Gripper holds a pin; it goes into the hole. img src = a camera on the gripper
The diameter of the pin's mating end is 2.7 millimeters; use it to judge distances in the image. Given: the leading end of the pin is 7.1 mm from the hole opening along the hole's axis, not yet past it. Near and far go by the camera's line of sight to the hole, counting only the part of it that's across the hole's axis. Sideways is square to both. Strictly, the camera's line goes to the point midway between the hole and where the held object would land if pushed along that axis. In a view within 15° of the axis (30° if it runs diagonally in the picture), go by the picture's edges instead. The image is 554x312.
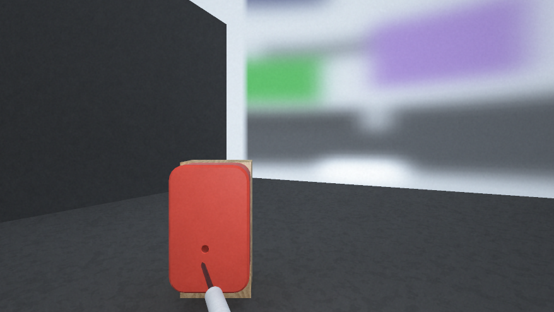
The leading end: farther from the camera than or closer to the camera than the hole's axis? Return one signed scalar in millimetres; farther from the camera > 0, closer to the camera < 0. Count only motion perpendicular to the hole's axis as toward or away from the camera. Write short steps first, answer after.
Leading end at (202, 262), hole at (205, 249)
Gap along the axis ≈ 7.1 mm
Pushed straight in, it lands at (204, 257)
Its miss has a component of 7.5 px farther from the camera
Scale that way ≈ 1.59 px/mm
Offset = 7.5 / 1.59 = 4.7 mm
=> +4.7

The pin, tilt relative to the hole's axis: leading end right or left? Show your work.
Leading end at (202, 262)
30 mm back along its center line: (210, 287)
If it were straight, that would be at (188, 289)
The difference has a component of 18.8 px right
At about 2.03 px/mm, that's 18.8 / 2.03 = 9.3 mm
Its tail end leans asin(9.3 / 30) = 18° that way, so its leading end points left
=> Left

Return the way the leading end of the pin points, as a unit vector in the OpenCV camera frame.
[-0.35, 0.00, 0.94]

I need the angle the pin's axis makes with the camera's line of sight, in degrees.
24

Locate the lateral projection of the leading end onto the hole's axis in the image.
(202, 253)
